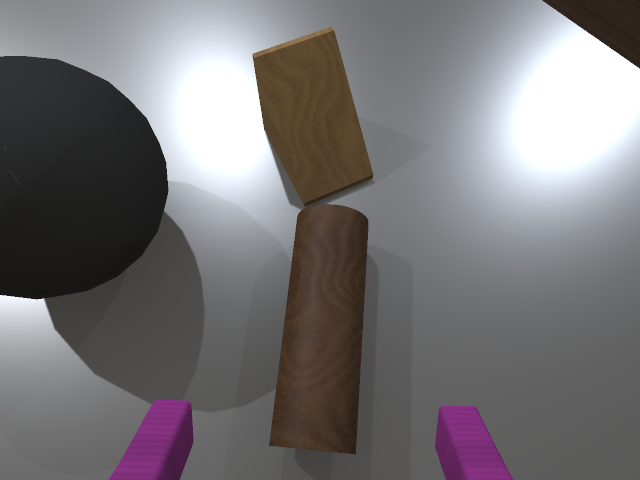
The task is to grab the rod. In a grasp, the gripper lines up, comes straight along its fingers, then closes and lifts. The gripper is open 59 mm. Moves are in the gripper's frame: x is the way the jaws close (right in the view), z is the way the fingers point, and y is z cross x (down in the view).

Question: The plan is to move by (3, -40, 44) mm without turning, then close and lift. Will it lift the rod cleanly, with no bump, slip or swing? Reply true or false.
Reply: false

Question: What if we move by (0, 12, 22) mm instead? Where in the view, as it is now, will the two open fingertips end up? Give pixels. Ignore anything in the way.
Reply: (214, 408) and (415, 412)

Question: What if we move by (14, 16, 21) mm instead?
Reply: (263, 425) and (464, 428)

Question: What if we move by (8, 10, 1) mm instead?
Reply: (229, 453) and (464, 457)

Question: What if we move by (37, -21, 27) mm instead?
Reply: (345, 298) and (552, 302)

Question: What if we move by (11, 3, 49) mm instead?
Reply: (263, 337) and (436, 340)
